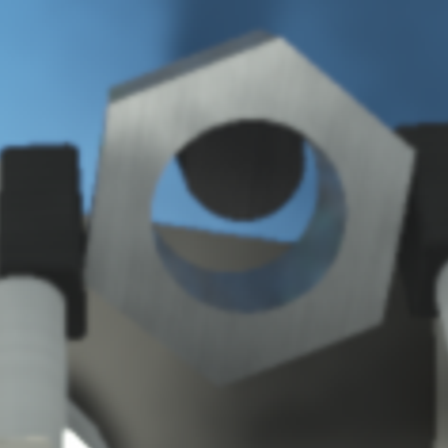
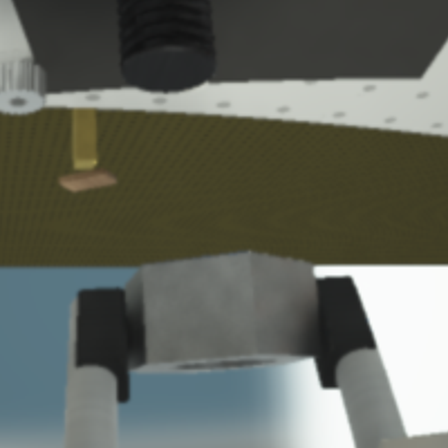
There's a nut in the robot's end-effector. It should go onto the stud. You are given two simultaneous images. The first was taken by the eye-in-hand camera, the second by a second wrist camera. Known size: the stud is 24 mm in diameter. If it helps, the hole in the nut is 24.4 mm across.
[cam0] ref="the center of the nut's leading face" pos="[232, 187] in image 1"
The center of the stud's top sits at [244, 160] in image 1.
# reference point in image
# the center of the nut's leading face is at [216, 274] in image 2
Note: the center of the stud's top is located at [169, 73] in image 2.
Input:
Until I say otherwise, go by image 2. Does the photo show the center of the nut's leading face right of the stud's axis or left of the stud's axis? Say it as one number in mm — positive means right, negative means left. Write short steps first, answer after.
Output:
Leading end at [216, 274], stud at [169, 73]
Gap along the axis ≈ 48.6 mm
Pushed straight on, it lands at [199, 80]
Its miss has a component of 29.4 px right
Scale that way ≈ 4.13 px/mm
Offset = 29.4 / 4.13 = 7.1 mm
Final answer: 7.1
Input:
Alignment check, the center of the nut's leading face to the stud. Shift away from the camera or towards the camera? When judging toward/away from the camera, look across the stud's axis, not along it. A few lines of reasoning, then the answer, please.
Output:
Leading end at [216, 274], stud at [169, 73]
Gap along the axis ≈ 48.6 mm
Pushed straight on, it lands at [199, 80]
Its miss has a component of 9.7 px away from the camera
Scale that way ≈ 1.9 px/mm
Offset = 9.7 / 1.9 = 5.1 mm
Final answer: Towards
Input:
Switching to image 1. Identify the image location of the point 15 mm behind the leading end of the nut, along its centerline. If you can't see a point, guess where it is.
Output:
[244, 208]
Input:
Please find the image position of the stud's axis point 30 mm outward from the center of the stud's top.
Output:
[267, 191]
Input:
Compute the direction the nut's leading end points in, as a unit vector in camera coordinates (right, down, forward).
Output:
[0.01, -0.12, 0.99]
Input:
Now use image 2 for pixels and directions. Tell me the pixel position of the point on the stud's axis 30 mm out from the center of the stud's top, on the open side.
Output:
[178, 191]
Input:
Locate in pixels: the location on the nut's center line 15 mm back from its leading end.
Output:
[220, 340]
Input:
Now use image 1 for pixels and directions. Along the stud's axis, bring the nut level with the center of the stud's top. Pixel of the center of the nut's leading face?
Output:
[202, 138]
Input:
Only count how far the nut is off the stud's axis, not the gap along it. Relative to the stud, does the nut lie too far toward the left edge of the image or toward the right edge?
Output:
It lies too far toward the left edge.
